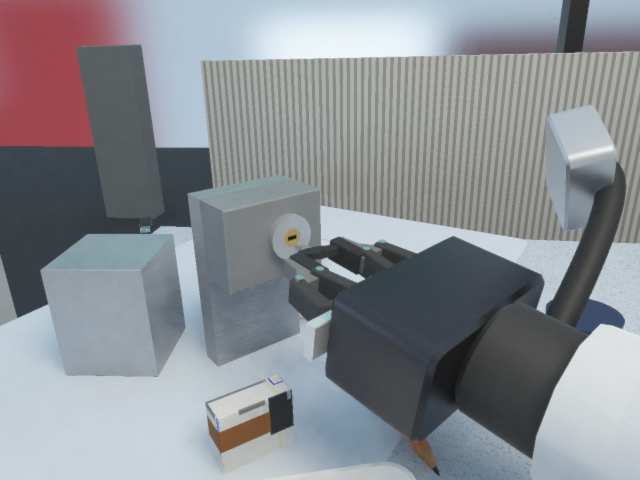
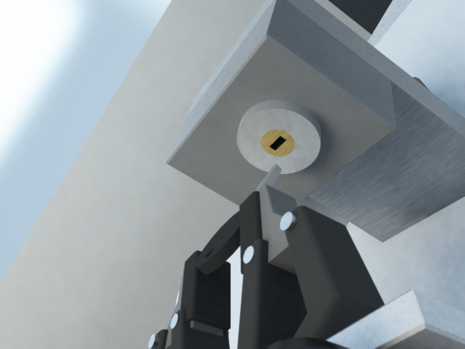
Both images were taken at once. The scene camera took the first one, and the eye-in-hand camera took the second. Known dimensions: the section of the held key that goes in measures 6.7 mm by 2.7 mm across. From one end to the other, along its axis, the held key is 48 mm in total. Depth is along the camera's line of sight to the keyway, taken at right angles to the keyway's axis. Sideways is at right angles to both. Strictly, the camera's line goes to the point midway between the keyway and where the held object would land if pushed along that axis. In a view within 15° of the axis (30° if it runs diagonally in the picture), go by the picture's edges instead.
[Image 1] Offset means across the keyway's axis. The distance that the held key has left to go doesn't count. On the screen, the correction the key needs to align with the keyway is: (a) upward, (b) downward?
(a) upward
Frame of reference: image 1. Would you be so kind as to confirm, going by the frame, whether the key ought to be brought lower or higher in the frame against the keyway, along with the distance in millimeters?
Higher, 4.2 mm
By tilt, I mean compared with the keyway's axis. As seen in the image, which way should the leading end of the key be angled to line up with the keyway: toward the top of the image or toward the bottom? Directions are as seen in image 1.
top
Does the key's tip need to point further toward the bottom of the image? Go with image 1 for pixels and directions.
No
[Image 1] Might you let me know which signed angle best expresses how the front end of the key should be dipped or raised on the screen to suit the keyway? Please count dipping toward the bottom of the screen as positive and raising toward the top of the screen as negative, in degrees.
-4°
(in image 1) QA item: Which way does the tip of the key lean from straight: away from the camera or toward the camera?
The tip leans 19° away from the camera.
